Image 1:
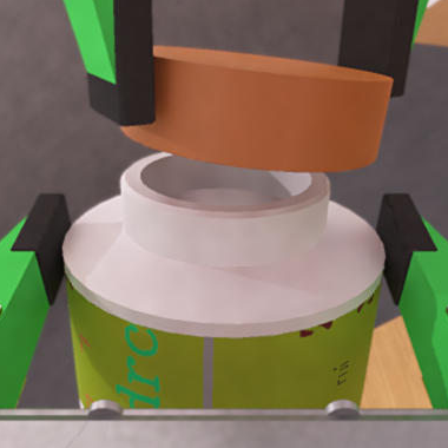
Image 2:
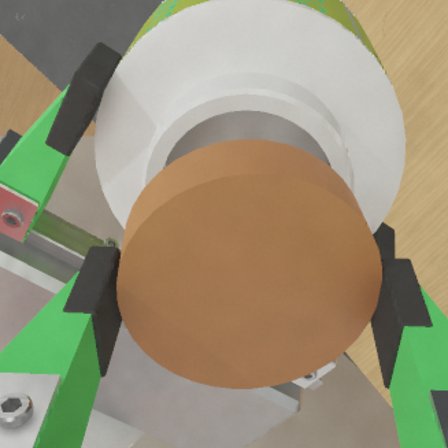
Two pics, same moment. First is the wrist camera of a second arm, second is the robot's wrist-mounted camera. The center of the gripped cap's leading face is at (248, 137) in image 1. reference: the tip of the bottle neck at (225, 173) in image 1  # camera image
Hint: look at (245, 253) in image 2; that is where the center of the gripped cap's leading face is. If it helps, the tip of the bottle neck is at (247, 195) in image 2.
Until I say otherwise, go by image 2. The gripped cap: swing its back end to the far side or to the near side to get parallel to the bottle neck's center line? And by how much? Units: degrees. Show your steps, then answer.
If it were straight, the gripped cap would be seen about 33° from end-on
It's seen about 33° from end-on
Its back end leans 33 - 33 = 0°
Answer: 0°

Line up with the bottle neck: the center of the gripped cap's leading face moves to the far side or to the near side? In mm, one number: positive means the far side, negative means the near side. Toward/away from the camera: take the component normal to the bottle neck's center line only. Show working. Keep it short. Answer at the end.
Image 2: leading end at (245, 253), bottle neck at (247, 195)
Image 1: leading end at (248, 137), bottle neck at (225, 173)
Let g be the gap along the axis, d the offset away from image 2's camera, and s the offset to the right in image 2
s ≈ 0.2 mm
In image 2 it looks 12.6 mm out along the axis: 0.47 g + 0.88 d = 12.6
In image 1 it looks 7.8 mm out along the axis: 0.95 g - 0.27 d + 0.16 s = 7.8
Solving: g = 10.6 mm, d = 8.6 mm
Answer: -8.6

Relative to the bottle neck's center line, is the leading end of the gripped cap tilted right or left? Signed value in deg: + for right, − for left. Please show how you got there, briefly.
Leading end at (245, 253)
10 mm back along its center line: (248, 278)
If it were straight, that would be at (243, 279)
The difference has a component of 4.9 px right
At about 4.76 px/mm, that's 4.9 / 4.76 = 1.0 mm
Its back end leans asin(1.0 / 10) = 6° that way, so its leading end points left
Answer: -6
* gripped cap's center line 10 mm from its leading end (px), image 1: (254, 89)
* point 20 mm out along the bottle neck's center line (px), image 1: (228, 86)
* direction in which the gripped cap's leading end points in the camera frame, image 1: [-0.11, 0.93, 0.35]
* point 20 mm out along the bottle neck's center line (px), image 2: (245, 242)
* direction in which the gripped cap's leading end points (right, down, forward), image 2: [-0.08, -0.60, 0.80]
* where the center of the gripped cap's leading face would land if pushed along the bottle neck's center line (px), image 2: (246, 228)
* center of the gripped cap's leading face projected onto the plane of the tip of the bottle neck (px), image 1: (246, 184)

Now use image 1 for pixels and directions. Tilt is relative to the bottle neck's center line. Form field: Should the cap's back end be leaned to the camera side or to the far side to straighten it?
The back end should be leaned 3° to the camera side.

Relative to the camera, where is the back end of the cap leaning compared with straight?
Away from the camera
